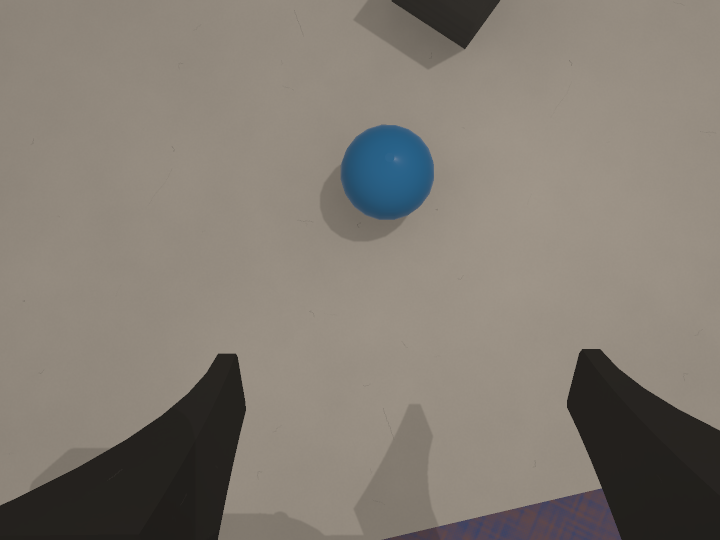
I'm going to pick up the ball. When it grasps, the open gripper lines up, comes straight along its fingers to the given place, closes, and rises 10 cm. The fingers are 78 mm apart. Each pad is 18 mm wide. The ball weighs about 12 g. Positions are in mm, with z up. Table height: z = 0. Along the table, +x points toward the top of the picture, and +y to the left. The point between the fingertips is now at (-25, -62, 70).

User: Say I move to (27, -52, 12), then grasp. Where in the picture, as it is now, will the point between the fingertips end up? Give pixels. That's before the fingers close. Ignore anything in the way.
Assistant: (364, 215)

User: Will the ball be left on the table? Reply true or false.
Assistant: true

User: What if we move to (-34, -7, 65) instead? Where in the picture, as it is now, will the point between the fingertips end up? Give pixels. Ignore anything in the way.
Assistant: (183, 411)

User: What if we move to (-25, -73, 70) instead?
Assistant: (455, 379)
